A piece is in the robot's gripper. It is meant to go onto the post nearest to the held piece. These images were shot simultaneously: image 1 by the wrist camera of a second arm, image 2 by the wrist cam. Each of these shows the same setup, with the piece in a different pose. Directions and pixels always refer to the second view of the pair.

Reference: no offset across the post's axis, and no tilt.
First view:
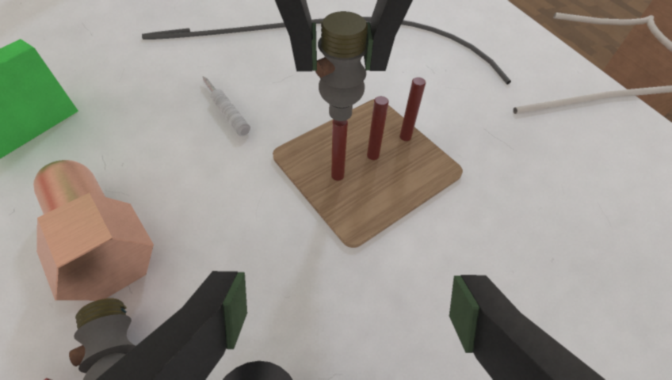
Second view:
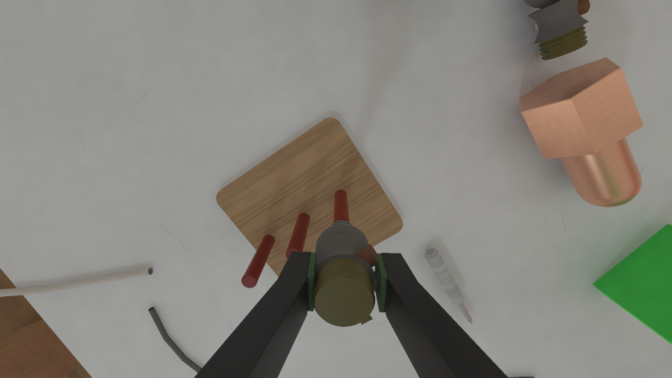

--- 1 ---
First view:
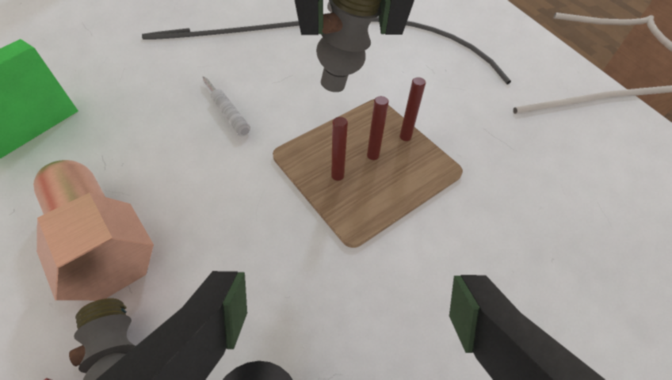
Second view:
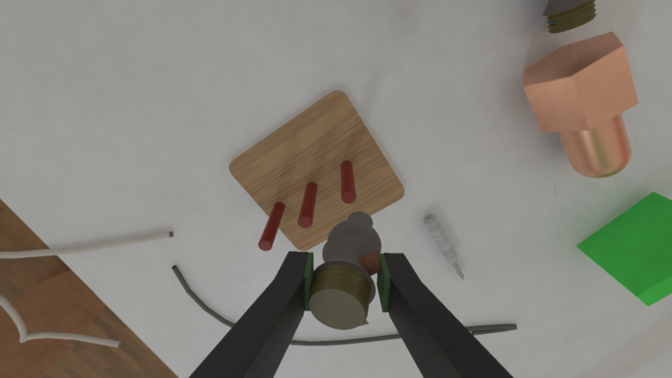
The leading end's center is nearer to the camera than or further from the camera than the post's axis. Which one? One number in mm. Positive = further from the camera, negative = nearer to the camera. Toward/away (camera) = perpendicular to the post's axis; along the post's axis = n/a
0.8
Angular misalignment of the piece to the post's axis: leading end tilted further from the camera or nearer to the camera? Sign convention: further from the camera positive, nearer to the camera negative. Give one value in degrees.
-0.8
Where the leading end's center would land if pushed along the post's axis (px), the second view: (357, 198)
